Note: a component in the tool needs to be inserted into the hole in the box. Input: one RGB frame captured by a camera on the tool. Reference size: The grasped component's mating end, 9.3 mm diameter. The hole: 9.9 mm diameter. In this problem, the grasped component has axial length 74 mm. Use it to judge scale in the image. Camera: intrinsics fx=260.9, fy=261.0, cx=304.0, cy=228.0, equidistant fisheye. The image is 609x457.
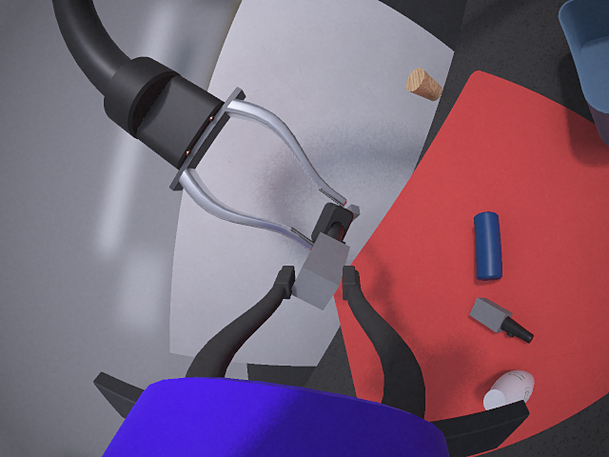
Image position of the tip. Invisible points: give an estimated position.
(338,228)
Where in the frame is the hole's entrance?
(337,227)
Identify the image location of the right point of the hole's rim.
(343,227)
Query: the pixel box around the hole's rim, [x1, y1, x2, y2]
[330, 221, 343, 234]
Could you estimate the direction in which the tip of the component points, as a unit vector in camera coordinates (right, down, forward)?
[0.28, -0.42, 0.86]
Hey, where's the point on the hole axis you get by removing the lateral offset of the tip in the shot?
(338,228)
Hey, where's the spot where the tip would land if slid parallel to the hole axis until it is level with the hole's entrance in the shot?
(337,227)
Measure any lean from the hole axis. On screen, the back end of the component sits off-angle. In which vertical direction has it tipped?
Down
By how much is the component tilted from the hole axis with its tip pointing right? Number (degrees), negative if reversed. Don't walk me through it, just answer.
22
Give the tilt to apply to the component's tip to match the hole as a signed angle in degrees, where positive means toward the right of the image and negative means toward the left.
-22°
